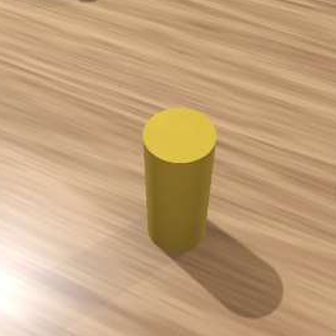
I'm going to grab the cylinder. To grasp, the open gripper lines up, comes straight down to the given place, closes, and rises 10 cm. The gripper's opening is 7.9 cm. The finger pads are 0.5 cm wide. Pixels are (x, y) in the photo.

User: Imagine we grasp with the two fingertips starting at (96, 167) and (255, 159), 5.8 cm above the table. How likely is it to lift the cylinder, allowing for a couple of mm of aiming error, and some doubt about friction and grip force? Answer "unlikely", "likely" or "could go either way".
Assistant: likely
